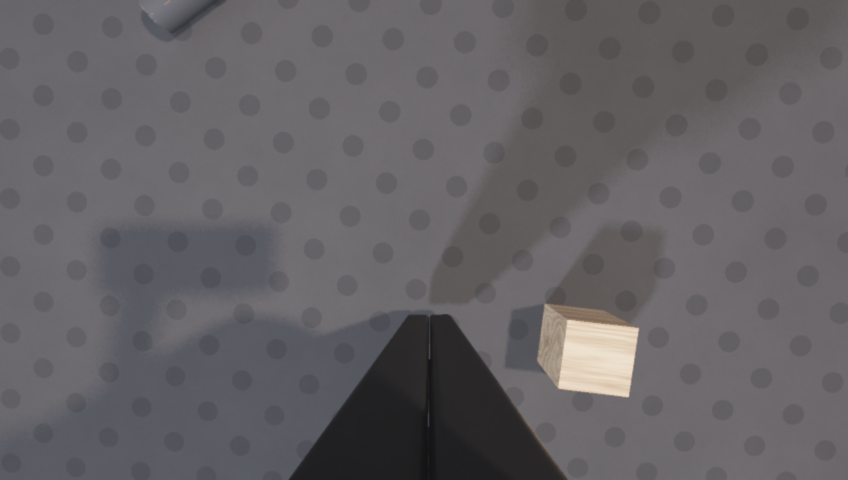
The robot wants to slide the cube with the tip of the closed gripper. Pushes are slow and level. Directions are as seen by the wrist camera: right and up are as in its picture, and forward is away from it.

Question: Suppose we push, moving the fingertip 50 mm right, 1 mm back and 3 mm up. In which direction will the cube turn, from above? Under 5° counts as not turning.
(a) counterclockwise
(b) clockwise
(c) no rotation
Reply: b

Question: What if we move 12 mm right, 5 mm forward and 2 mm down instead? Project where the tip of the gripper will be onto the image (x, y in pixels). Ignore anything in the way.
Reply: (459, 327)

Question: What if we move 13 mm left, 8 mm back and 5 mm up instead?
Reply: (391, 317)

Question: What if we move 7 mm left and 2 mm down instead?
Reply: (409, 330)
